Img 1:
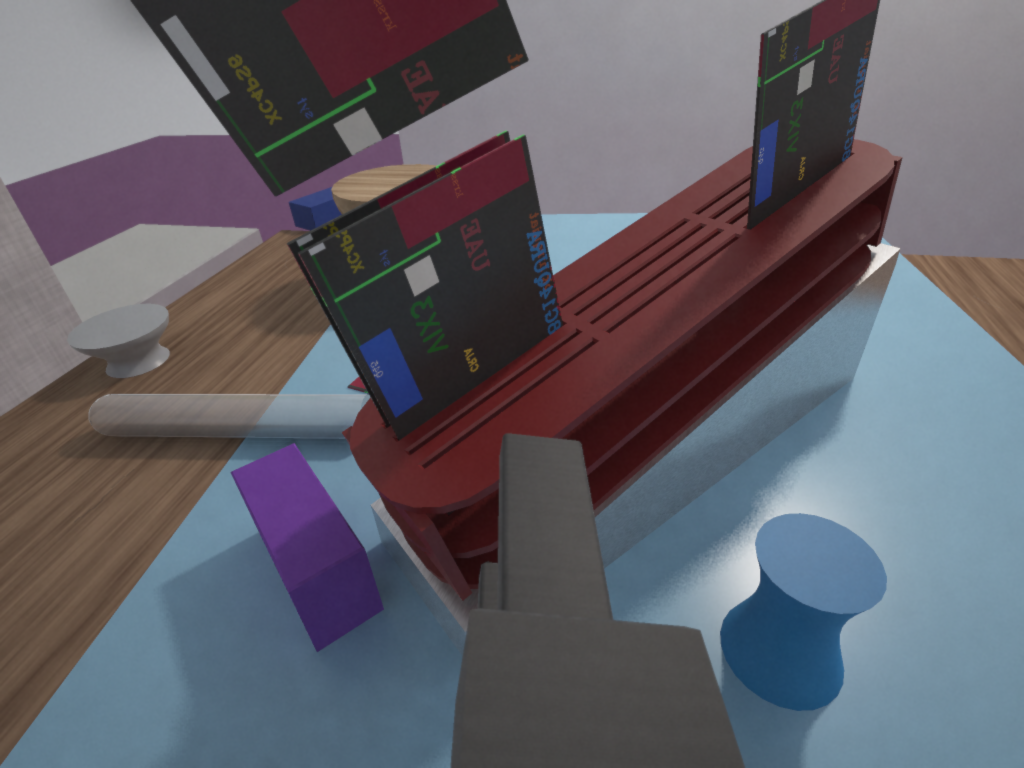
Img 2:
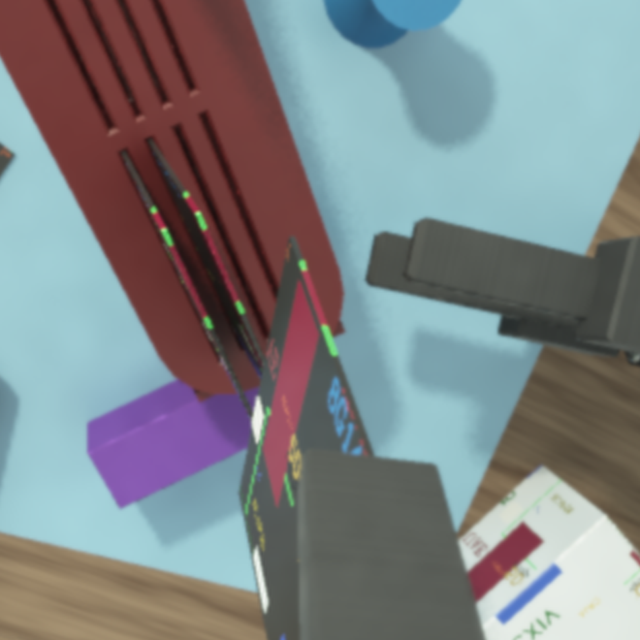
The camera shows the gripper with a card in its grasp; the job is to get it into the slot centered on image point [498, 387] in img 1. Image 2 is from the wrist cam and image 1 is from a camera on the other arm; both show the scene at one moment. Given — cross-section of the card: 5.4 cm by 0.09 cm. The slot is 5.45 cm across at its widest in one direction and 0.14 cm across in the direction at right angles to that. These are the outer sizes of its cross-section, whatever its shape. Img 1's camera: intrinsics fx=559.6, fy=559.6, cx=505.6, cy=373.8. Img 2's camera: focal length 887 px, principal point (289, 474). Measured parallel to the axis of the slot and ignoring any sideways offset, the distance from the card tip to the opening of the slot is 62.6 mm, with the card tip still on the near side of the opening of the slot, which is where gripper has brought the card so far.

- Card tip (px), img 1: (397, 131)
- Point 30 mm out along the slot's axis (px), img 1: (467, 289)
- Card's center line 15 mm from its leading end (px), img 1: (351, 47)
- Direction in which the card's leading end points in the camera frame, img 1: [0.41, 0.70, 0.59]
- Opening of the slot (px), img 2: (226, 241)
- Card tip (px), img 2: (263, 378)
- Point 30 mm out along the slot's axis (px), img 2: (259, 289)
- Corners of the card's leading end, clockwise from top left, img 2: (287, 243), (293, 243), (244, 486), (239, 486)
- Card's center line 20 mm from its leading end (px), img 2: (283, 457)
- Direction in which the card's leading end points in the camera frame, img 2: [-0.18, -0.68, 0.71]
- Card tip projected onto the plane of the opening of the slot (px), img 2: (194, 256)
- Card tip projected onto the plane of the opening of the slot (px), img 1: (480, 373)
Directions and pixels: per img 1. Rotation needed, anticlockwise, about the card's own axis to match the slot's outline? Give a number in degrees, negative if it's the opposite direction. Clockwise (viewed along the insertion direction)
29
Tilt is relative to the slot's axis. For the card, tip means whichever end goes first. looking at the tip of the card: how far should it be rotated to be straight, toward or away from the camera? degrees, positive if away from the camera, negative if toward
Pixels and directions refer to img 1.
+5°
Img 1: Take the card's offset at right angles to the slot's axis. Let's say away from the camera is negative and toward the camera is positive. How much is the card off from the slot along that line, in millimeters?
-7 mm
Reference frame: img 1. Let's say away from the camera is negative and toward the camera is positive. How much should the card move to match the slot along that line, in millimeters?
+7 mm
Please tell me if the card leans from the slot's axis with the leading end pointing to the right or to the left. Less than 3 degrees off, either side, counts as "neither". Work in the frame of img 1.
Right
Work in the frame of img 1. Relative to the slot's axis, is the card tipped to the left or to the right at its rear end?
Left
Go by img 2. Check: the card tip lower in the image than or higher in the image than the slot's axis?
Lower
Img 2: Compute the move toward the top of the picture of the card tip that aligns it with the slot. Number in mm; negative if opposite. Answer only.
3
